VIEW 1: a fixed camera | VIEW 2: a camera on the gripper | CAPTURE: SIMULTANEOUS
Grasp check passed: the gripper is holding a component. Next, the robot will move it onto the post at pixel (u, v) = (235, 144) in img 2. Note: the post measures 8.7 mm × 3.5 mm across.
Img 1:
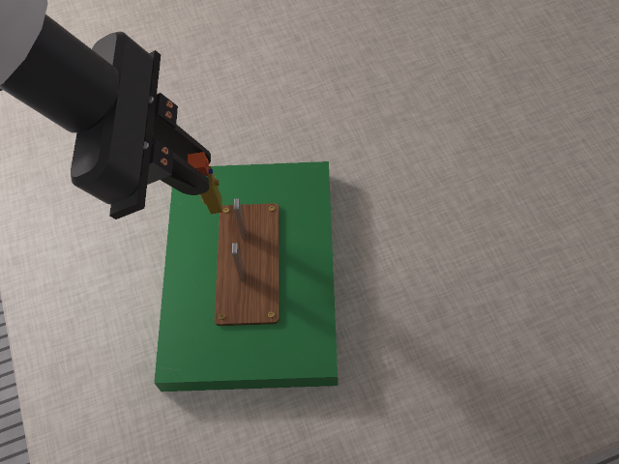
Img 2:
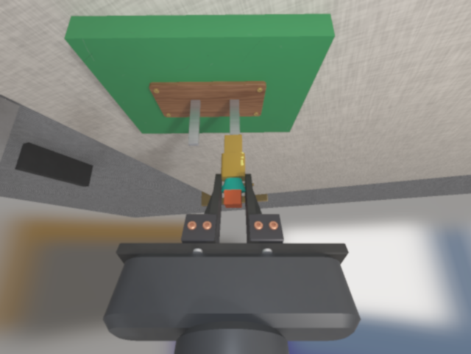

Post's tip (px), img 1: [236, 203]
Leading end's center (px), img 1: [216, 205]
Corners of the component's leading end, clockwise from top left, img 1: [209, 197], [221, 196], [222, 212], [210, 214]
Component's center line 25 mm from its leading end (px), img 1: [207, 186]
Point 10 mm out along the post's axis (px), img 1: [234, 195]
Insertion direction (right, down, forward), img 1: [0.04, 0.49, 0.87]
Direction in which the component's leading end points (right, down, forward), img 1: [0.10, 0.47, 0.87]
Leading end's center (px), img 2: [233, 137]
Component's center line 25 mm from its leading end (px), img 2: [233, 165]
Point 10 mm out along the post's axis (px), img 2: [235, 155]
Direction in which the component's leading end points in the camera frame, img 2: [0.00, -0.93, 0.37]
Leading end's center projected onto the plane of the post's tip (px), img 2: [233, 136]
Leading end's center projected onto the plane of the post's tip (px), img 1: [216, 205]
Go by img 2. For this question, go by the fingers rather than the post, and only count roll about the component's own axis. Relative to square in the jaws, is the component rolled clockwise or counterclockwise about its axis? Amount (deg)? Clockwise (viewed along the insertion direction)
5° counterclockwise
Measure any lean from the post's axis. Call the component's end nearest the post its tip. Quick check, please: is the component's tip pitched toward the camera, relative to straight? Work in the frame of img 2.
No
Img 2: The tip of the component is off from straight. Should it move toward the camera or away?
toward
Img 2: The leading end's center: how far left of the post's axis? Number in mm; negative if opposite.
1.2
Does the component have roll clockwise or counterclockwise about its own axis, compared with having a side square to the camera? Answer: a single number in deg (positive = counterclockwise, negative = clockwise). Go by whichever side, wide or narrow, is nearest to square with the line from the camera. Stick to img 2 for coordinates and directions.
5
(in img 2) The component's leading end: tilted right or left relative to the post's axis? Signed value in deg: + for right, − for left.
1
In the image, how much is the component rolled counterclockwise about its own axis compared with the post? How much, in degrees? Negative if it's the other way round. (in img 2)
5
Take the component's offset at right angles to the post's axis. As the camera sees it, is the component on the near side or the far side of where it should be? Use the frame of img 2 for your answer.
the near side
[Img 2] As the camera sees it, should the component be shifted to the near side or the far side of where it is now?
the far side
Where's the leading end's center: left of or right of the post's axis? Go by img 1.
Left
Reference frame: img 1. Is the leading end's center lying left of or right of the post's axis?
Left
